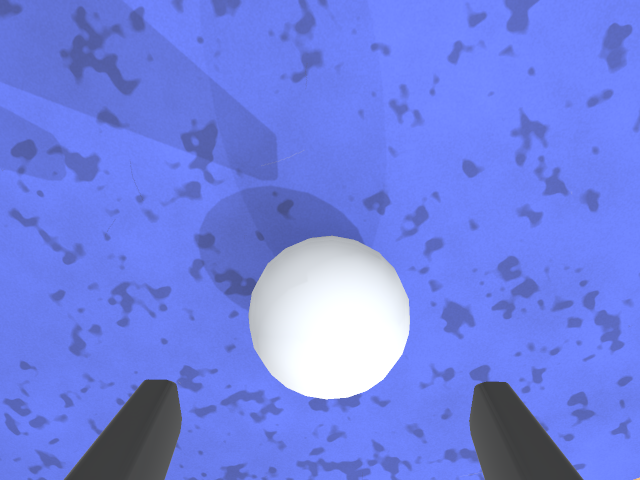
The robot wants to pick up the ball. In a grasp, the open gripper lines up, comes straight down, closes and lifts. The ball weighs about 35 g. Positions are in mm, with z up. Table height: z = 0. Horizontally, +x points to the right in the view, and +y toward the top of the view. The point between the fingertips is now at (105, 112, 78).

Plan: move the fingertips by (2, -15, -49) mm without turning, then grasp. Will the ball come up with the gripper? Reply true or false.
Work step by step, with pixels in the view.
Open fingertips: (239, 322) and (426, 323)
Their height above the table: 29 mm
Way in: clear.
The fingers overlap it by 19 mm from their tips.
Width at the pads: 46 mm
Once gripped, the pads press on it about 10° from head-on.
Weight: about 35 g
Center of mass: (329, 315), 0 mm horizontally from the middle of where it's gripped
The pads can hold that.
Answer: true
